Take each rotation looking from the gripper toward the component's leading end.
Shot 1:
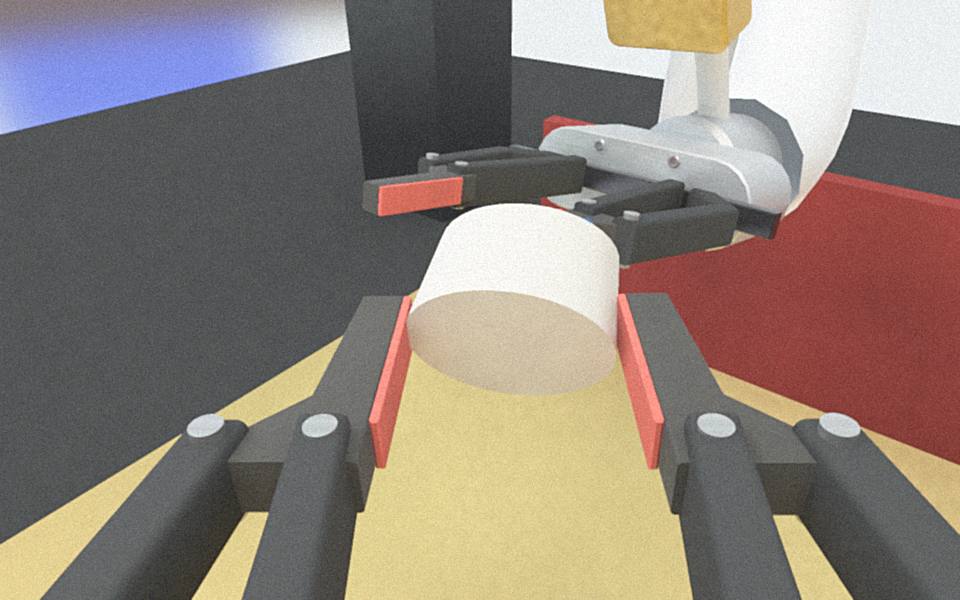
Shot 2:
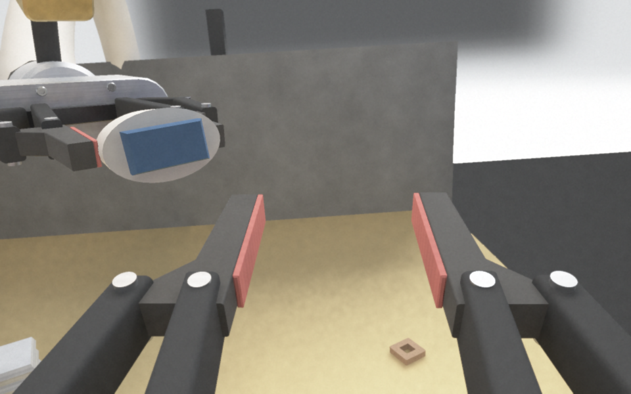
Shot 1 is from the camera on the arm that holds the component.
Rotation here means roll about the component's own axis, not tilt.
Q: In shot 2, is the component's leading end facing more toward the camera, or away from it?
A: toward
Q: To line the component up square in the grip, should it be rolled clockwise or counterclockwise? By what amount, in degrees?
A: 4 degrees counterclockwise
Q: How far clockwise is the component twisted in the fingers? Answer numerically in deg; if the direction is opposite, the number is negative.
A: 4
